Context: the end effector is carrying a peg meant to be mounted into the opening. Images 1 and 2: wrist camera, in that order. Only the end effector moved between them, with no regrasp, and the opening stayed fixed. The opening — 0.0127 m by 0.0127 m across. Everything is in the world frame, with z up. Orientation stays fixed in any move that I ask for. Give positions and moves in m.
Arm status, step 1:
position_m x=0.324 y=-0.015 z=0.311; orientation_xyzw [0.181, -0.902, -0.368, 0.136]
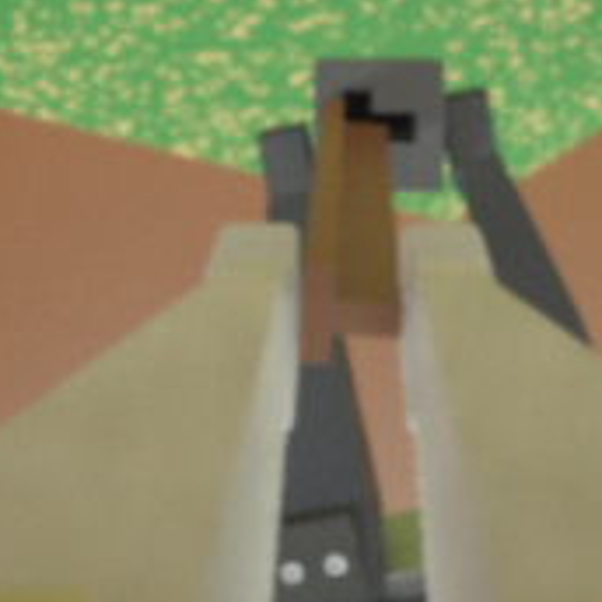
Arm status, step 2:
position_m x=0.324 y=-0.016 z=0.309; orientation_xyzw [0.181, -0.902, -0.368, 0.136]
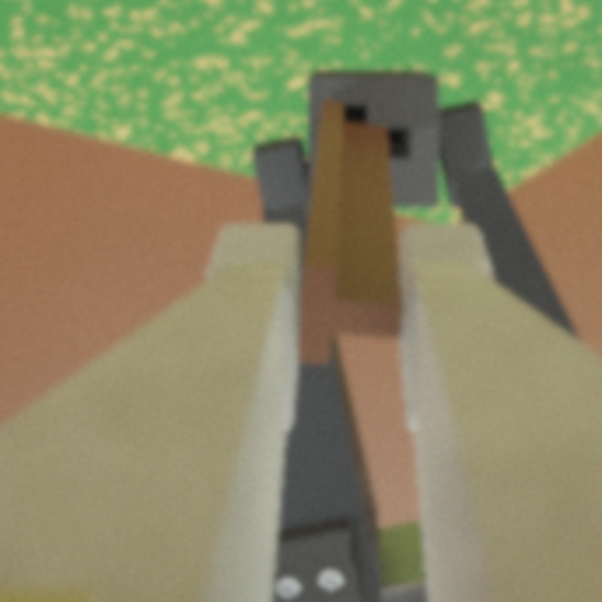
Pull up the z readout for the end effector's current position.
0.309 m

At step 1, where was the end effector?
x=0.324 y=-0.015 z=0.311
